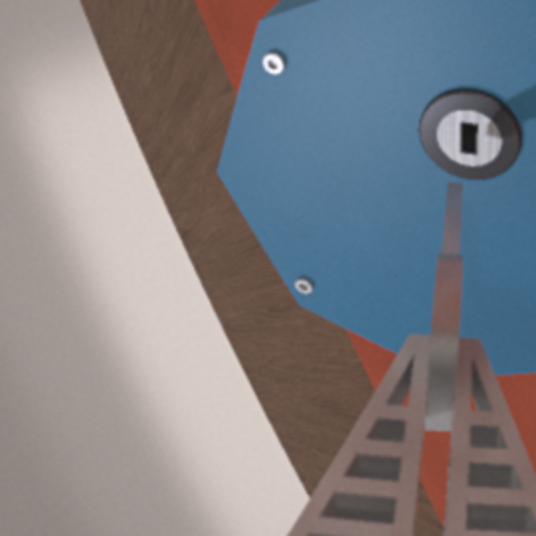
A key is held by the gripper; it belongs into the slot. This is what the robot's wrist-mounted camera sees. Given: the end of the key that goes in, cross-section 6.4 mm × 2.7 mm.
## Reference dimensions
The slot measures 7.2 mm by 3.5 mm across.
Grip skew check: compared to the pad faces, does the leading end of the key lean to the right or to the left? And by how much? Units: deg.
0°
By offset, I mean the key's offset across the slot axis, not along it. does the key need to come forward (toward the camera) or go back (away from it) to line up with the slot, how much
forward, 3 mm
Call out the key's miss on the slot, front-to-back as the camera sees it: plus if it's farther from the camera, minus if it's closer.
+3 mm
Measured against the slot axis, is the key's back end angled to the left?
no
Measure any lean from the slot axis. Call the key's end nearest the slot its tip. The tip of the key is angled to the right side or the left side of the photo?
It is angled to the left side.
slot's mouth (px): (468,138)
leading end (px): (454,186)
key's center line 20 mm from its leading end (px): (449,264)
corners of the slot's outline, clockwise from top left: (460,121), (478,123), (477,155), (459,152)
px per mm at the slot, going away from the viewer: 4.3
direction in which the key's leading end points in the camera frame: [0.10, -0.65, 0.75]
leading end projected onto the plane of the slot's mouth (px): (467,153)
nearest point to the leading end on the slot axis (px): (455,171)
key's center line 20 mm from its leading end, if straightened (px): (426,259)
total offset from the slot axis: 3 mm
